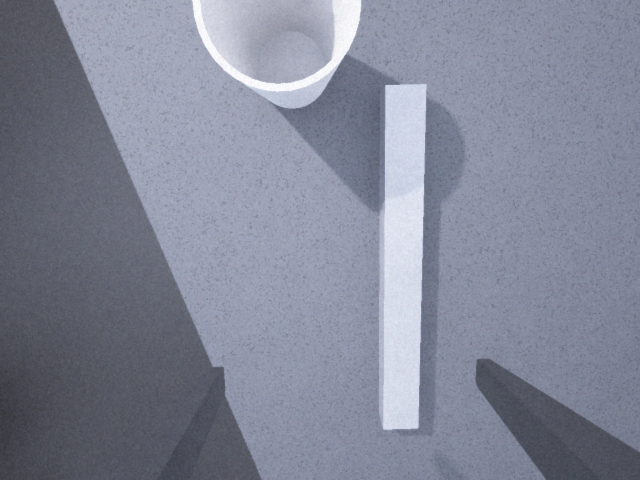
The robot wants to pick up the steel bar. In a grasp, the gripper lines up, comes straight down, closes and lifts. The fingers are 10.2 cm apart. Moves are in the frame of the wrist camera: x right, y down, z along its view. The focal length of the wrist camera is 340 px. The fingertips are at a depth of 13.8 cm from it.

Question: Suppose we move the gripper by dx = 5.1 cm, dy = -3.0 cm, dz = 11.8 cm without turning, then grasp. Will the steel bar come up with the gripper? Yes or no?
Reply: No
